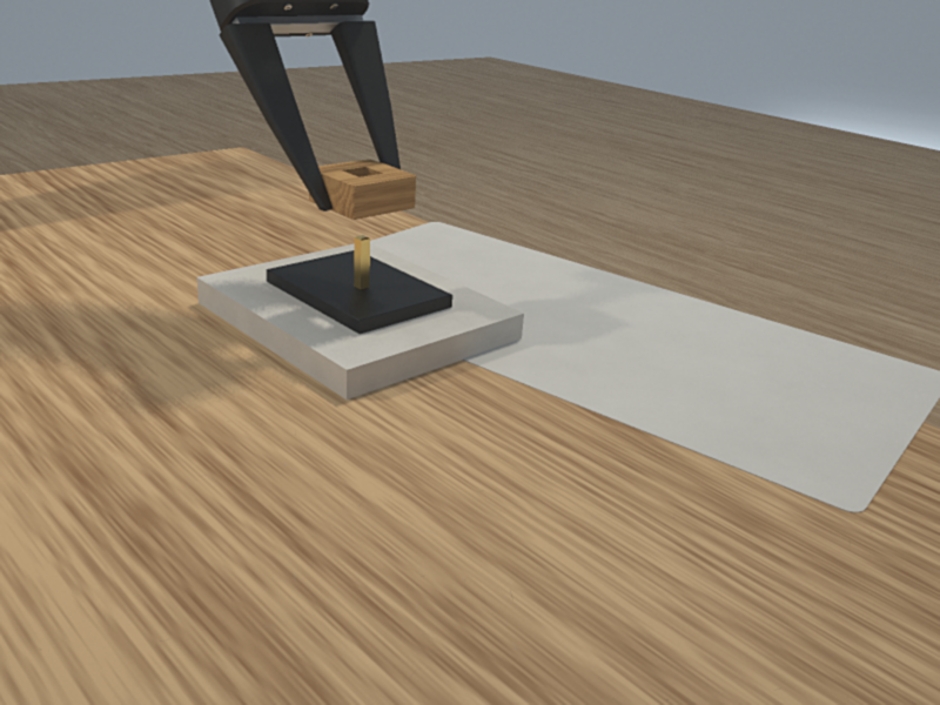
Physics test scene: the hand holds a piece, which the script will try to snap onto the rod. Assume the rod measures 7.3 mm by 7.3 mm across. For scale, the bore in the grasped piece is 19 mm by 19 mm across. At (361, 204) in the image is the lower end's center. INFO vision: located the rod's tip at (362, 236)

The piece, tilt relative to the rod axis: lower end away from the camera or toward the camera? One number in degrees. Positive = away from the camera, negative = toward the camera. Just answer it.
0
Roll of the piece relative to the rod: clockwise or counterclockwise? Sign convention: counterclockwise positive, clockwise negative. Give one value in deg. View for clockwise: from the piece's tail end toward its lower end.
0
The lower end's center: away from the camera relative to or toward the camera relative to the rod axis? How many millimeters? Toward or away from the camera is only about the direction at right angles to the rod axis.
Hard to tell from this view: probably between 9.0 mm toward and 1.0 mm away. I'd look again from closer, or from another side.
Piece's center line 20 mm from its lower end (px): (362, 172)
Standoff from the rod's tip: 21.7 mm
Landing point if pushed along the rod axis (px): (361, 236)
